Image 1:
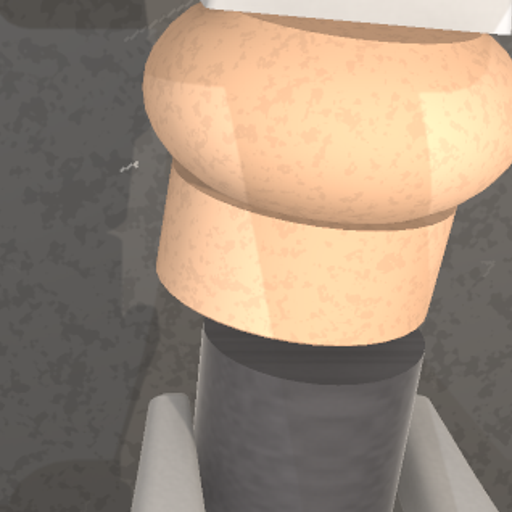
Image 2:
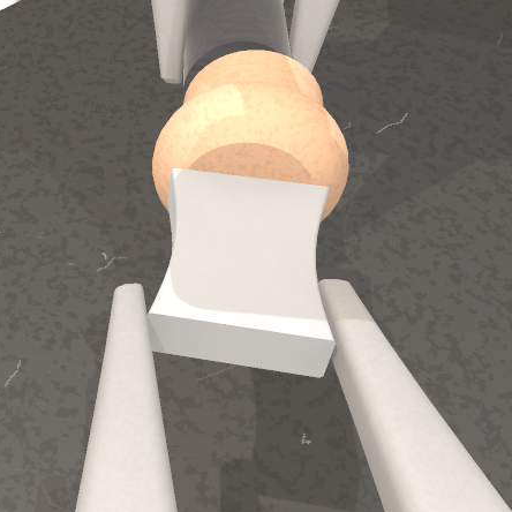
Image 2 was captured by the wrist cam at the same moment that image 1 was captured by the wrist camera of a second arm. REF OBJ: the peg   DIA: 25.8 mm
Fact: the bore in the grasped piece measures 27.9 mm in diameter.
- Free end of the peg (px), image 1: x=312, y=330
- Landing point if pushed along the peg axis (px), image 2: x=250, y=97
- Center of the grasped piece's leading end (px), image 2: x=251, y=109
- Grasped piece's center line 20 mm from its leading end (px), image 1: x=324, y=120
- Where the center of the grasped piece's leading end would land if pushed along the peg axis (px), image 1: x=283, y=324
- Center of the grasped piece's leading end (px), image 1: x=288, y=285
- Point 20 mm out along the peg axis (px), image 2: x=241, y=140
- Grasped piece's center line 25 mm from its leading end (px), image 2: x=247, y=176
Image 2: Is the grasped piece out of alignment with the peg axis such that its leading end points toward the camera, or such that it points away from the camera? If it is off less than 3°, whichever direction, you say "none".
none
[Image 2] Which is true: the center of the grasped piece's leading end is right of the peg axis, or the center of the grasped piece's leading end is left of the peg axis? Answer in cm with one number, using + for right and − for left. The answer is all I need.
+0.3
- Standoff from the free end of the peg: 0.5 cm
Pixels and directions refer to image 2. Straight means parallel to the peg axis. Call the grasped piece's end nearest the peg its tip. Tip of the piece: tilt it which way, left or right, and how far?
5° to the left
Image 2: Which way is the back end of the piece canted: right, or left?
It's canted left.
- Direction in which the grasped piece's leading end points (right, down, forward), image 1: [-0.08, 0.87, 0.48]
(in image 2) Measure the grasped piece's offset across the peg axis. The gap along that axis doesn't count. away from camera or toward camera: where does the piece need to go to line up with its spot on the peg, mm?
toward camera, 2 mm
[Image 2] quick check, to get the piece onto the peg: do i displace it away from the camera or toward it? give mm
toward the camera, 2 mm
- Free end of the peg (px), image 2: x=238, y=90
